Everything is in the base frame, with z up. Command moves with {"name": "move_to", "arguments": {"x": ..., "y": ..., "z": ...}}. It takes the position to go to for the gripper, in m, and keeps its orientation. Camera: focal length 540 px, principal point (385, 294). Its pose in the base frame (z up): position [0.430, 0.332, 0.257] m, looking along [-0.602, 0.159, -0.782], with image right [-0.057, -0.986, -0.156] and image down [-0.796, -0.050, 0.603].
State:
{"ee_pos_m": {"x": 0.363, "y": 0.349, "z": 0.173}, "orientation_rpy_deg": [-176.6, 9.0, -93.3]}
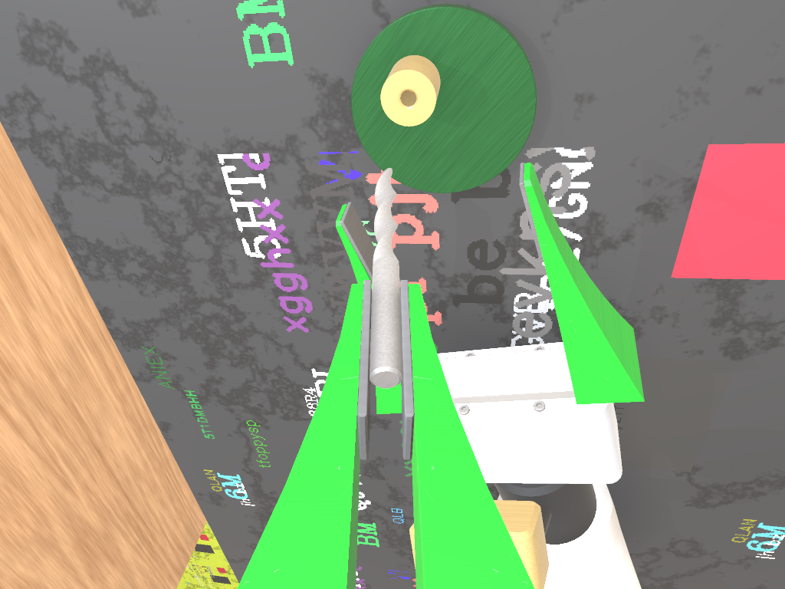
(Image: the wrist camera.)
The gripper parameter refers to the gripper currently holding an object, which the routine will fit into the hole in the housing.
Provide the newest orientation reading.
[-176.6, 9.0, -93.3]

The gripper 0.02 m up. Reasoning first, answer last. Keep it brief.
Now at {"x": 0.363, "y": 0.349, "z": 0.173}
Move by {"x": 0.000, "y": 0.000, "z": 0.020}
x: 0.363 + 0.000 = 0.363
y: 0.349 + 0.000 = 0.349
z: 0.173 + 0.020 = 0.193
=> {"name": "move_to", "arguments": {"x": 0.363, "y": 0.349, "z": 0.193}}

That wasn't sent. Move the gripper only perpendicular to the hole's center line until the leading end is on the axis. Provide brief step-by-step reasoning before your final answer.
Now at {"x": 0.363, "y": 0.349, "z": 0.173}
Move by {"x": 0.000, "y": 0.002, "z": 0.000}
x: 0.363 + 0.000 = 0.363
y: 0.349 + 0.002 = 0.351
z: 0.173 + 0.000 = 0.173
=> {"name": "move_to", "arguments": {"x": 0.363, "y": 0.351, "z": 0.173}}
